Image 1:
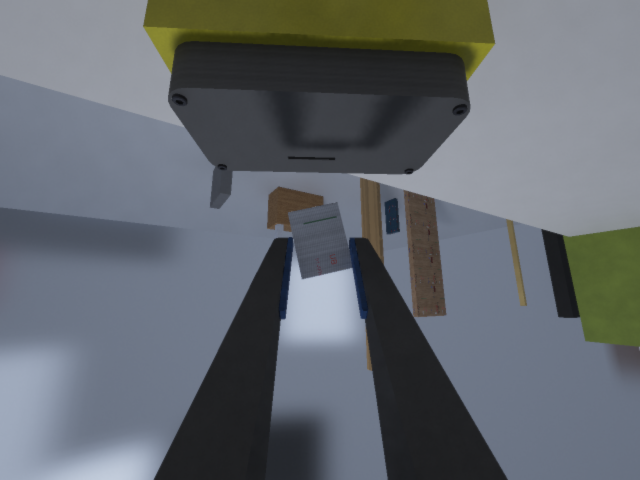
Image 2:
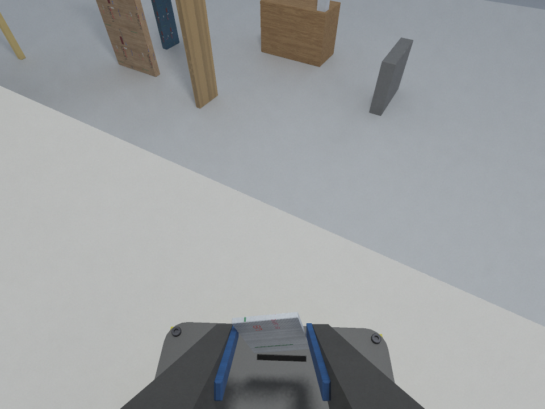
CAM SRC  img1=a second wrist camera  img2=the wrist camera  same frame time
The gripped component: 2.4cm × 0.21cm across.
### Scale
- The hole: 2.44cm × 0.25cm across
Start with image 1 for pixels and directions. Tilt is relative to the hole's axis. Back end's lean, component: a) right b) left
a

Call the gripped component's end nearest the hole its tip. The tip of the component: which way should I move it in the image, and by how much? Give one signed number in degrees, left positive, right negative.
-13°

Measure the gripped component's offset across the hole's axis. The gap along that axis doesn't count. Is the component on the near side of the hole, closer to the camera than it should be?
Yes

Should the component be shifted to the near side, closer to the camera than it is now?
No

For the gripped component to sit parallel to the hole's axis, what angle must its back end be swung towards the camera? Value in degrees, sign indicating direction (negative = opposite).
1

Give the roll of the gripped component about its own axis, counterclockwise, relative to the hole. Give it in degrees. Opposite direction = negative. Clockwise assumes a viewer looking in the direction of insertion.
2

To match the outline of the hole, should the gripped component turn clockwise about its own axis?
Yes

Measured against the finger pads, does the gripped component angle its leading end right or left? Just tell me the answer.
Left
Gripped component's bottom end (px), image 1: (312, 207)
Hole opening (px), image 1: (311, 158)
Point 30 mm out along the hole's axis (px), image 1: (311, 214)
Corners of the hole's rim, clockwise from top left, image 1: (288, 156), (335, 158), (335, 160), (288, 159)
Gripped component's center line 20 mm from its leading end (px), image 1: (321, 248)
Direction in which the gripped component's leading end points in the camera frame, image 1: [-0.22, -0.95, 0.20]
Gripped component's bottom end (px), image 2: (282, 348)
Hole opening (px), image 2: (281, 357)
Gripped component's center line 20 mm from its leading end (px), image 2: (271, 330)
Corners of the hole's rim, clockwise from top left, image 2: (257, 354), (305, 356), (306, 361), (256, 359)
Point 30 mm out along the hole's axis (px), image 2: (283, 336)
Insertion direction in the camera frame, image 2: [0.00, 0.66, 0.75]
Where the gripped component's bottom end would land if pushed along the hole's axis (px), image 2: (280, 367)
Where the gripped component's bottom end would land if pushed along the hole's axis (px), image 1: (312, 154)
